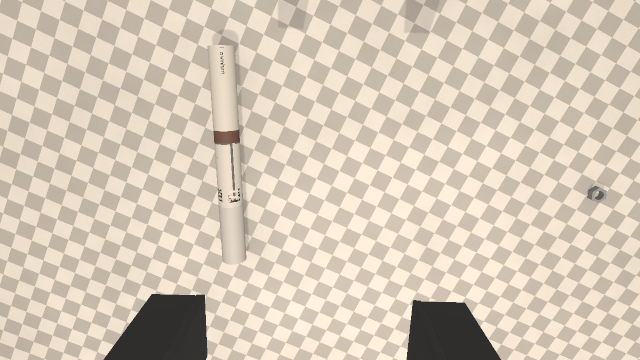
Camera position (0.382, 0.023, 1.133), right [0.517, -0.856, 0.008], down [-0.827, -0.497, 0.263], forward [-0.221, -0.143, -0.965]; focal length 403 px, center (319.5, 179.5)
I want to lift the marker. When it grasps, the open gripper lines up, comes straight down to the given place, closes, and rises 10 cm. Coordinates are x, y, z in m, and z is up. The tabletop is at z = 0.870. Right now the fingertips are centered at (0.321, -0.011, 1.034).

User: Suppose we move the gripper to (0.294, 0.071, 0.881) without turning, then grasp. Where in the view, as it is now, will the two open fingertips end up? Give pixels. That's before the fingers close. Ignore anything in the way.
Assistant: (134, 151) and (225, 154)

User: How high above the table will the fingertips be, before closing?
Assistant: 0.011 m

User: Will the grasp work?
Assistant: No

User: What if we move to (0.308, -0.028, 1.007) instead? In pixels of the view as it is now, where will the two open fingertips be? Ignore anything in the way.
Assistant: (251, 325) and (409, 329)

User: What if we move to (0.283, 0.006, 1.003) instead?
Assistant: (139, 330) and (293, 334)

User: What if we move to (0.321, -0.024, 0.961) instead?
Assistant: (274, 240) and (397, 244)
